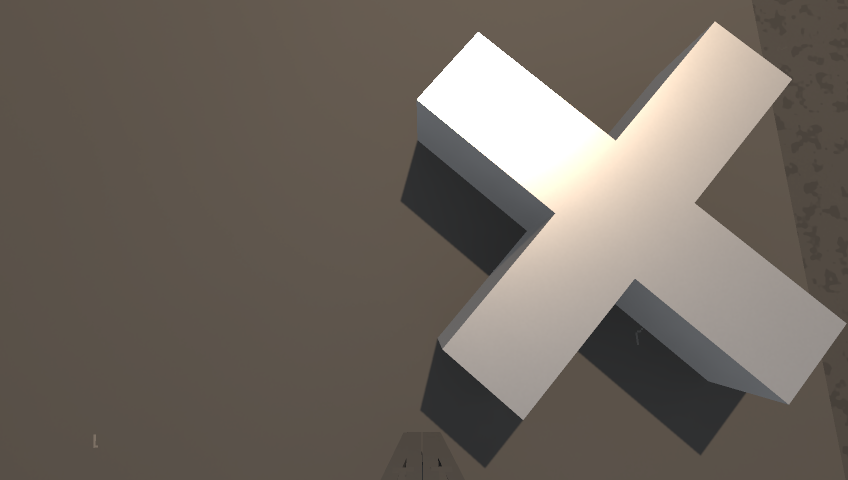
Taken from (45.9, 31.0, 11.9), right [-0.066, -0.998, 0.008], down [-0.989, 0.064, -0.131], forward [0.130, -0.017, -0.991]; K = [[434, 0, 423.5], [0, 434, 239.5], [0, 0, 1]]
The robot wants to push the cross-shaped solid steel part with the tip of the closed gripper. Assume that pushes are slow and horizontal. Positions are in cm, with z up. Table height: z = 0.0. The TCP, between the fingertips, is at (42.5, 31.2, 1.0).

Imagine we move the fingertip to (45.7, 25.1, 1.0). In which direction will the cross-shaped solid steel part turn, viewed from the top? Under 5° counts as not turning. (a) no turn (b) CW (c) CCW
c
